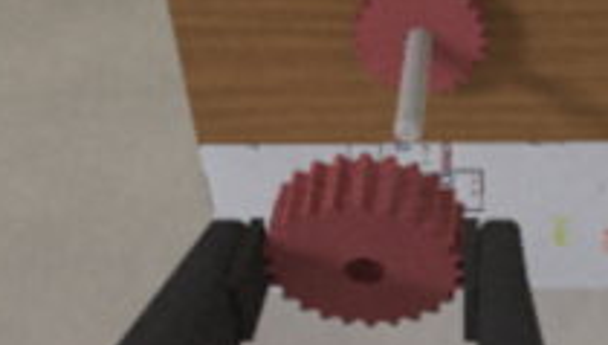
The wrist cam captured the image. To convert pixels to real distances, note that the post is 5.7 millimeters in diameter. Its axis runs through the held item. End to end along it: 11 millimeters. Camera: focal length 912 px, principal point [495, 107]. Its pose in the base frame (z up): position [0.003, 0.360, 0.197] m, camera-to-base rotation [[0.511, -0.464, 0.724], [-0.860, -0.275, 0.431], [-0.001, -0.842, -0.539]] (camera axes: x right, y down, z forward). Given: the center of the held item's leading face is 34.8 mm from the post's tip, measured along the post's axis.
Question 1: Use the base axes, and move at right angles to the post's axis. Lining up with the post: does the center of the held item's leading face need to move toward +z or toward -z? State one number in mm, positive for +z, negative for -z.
-7
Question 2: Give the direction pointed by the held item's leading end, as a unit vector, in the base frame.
[0.84, 0.50, 0.20]
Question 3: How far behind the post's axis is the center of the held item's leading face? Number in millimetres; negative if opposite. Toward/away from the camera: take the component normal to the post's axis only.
-6
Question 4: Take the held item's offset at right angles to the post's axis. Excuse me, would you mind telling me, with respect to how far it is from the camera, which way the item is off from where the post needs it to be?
Too near the camera
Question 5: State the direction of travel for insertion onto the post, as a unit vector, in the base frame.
[0.85, 0.52, 0.00]
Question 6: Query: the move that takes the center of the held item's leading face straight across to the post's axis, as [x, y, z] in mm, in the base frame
[1.8, -2.9, -6.9]
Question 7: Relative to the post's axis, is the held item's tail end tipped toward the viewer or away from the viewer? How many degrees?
11° away
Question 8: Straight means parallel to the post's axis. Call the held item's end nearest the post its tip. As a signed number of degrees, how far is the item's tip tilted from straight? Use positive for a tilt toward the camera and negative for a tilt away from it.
+11°
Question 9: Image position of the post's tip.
[408, 133]
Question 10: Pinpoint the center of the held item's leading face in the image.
[371, 218]
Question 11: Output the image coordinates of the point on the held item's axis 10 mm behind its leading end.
[365, 268]
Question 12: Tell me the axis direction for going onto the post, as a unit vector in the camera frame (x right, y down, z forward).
[-0.01, -0.54, 0.84]
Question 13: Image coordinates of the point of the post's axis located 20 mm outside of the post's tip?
[401, 195]
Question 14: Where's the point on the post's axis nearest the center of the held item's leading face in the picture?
[394, 249]
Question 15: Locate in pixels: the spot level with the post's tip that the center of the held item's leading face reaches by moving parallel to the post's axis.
[389, 105]
